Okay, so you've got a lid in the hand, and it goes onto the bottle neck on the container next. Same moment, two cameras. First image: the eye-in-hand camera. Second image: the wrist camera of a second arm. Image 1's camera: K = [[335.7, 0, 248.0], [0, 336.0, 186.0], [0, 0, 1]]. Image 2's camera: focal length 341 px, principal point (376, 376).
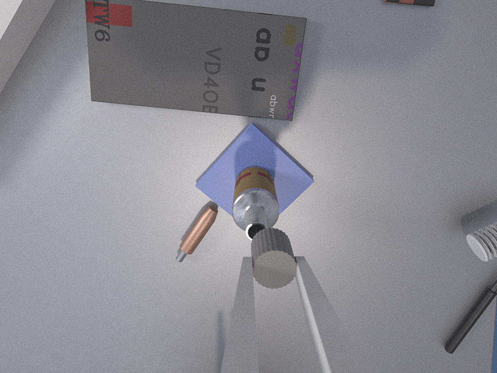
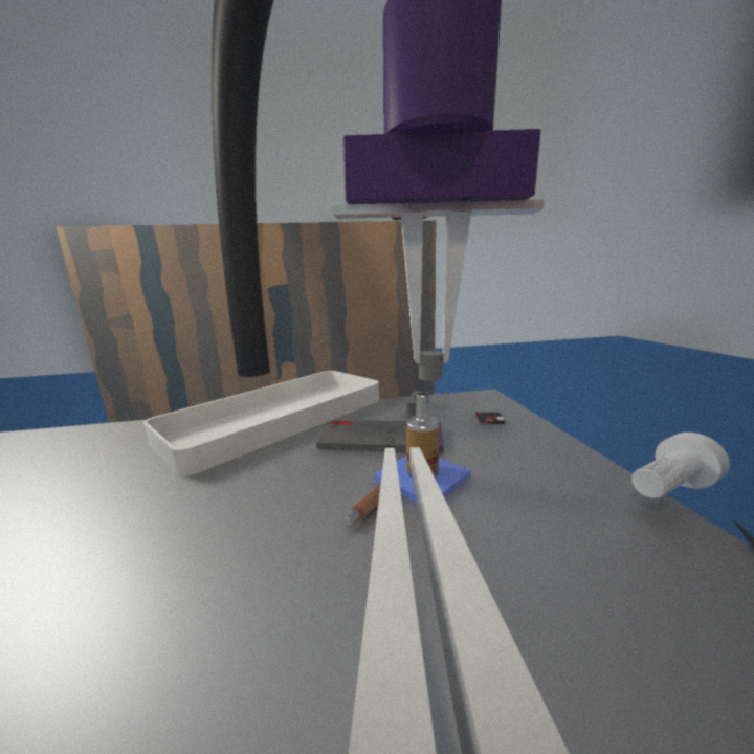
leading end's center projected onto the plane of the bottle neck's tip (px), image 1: (269, 231)
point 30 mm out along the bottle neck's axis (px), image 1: (257, 269)
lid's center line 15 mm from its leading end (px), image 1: (273, 264)
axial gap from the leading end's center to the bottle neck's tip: 12.3 mm
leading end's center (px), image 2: (430, 377)
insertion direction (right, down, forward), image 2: [0.04, 0.96, 0.27]
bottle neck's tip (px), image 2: (422, 393)
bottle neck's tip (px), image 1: (256, 232)
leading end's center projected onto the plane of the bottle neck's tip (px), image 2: (430, 393)
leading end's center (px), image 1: (270, 245)
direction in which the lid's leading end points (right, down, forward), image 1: [-0.02, -0.34, 0.94]
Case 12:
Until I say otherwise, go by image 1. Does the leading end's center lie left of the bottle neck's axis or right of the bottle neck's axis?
right
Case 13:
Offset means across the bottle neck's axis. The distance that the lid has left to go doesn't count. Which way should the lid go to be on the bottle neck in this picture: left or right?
left
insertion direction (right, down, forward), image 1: [0.00, -0.35, 0.94]
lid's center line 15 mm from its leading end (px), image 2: (430, 358)
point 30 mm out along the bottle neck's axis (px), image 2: (422, 354)
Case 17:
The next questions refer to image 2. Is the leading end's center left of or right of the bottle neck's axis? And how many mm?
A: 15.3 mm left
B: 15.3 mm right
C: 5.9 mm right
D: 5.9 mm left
C
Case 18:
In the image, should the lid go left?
Yes
